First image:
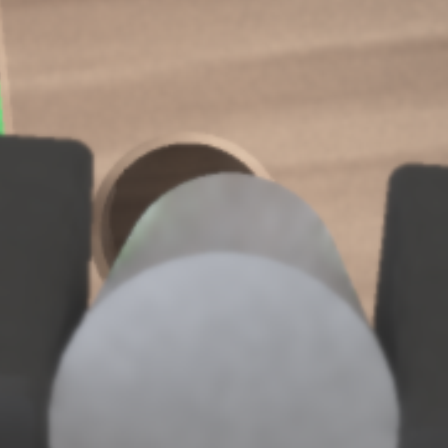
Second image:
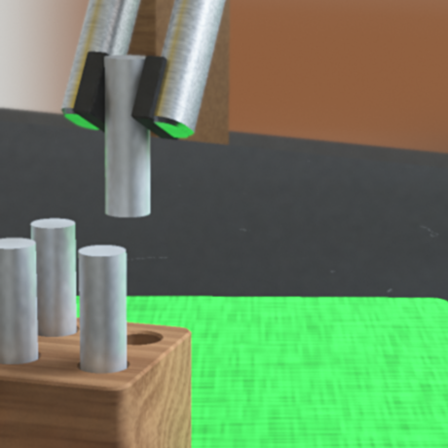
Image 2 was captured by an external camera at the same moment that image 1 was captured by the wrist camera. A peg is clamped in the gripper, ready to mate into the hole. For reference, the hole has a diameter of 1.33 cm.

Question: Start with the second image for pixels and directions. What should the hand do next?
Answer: Move the peg 3.0 mm to the right and 1.9 mm toward the viewer. Then guide it straight in.
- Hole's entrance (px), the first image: (187, 231)
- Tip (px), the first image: (230, 285)
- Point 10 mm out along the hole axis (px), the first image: (183, 241)
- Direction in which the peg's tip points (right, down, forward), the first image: [0.06, -0.06, 1.00]
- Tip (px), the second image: (127, 212)
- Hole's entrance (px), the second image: (138, 337)
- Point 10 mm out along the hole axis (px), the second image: (138, 306)
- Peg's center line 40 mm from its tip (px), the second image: (127, 79)
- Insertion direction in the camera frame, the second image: [-0.03, 0.98, 0.21]
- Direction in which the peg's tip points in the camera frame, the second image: [-0.04, 0.98, 0.20]
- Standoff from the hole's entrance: 38.6 mm
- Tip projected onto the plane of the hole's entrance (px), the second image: (128, 336)
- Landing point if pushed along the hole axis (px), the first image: (234, 235)
